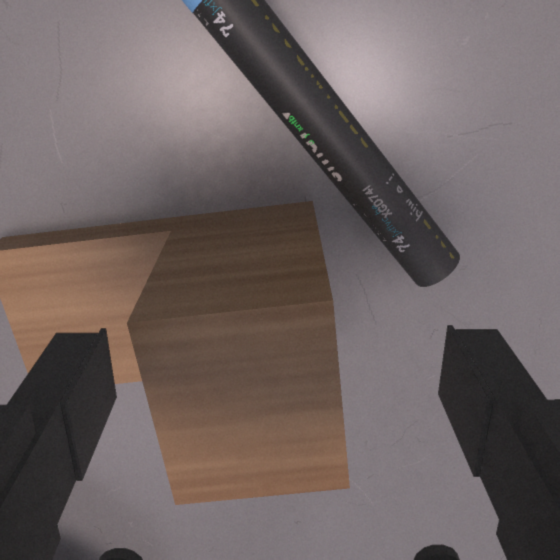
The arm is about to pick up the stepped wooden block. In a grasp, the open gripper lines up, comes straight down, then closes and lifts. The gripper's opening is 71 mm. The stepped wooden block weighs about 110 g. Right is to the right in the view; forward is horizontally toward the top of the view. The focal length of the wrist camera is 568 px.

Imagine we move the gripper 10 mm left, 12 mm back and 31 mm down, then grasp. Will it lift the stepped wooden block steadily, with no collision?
Yes

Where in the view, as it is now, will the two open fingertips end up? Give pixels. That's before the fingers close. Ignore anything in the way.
(110, 337) and (369, 335)

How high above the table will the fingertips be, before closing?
33 mm

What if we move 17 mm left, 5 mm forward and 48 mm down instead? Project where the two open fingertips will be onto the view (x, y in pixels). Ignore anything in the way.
(95, 255) and (341, 253)

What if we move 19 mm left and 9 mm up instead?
(4, 389) and (359, 386)

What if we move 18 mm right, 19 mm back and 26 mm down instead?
(212, 368) and (473, 365)

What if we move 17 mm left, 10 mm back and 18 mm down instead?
(69, 357) and (351, 354)

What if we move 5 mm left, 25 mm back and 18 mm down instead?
(122, 406) and (393, 404)

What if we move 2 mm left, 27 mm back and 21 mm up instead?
(89, 534) and (442, 531)
